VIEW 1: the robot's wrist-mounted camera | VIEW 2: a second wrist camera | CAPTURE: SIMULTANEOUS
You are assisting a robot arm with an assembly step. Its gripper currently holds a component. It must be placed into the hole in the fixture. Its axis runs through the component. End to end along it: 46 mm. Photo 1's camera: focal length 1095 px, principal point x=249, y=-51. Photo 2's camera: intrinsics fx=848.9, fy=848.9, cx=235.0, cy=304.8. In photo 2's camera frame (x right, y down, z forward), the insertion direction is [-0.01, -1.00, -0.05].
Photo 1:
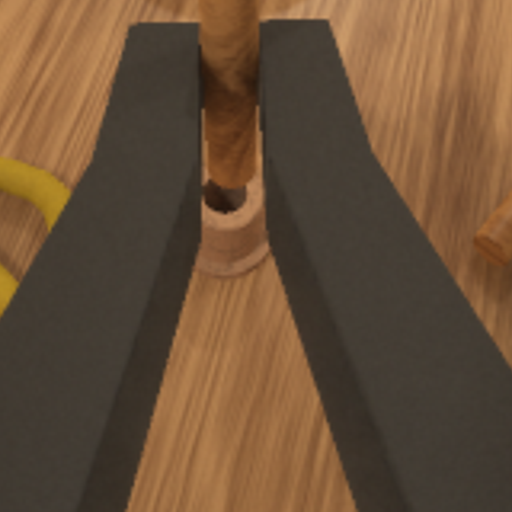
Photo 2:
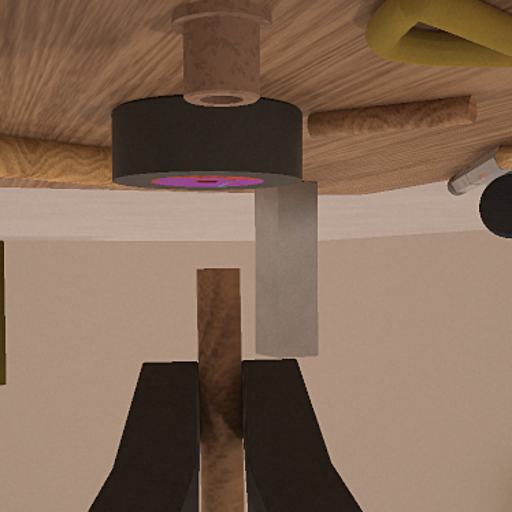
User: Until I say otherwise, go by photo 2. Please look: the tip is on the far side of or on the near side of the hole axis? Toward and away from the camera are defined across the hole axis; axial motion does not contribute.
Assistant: Near side
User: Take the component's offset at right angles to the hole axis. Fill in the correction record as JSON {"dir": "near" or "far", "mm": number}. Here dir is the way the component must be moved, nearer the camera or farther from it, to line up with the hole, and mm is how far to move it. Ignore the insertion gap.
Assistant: {"dir": "far", "mm": 11.8}
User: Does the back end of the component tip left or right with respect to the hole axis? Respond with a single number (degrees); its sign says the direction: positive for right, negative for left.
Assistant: 1
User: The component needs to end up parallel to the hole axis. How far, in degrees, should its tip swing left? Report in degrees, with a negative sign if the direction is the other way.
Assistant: -1
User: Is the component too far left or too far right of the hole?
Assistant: left
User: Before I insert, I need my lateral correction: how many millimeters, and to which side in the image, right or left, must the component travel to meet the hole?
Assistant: 0.8 mm, right
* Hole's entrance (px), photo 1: x=224, y=193
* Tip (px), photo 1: x=232, y=166
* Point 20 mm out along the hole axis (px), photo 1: x=224, y=128
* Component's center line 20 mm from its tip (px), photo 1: x=230, y=82
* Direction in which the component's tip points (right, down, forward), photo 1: [0.00, 0.67, 0.74]
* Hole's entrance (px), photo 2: x=221, y=99
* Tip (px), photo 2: x=218, y=268
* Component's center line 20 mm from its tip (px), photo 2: x=220, y=392
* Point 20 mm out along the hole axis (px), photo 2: x=222, y=216
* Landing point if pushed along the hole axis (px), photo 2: x=216, y=85
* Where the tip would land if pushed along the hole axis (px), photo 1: x=231, y=259
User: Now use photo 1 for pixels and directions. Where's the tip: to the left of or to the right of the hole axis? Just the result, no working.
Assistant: Right
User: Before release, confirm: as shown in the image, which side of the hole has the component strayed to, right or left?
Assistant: Right
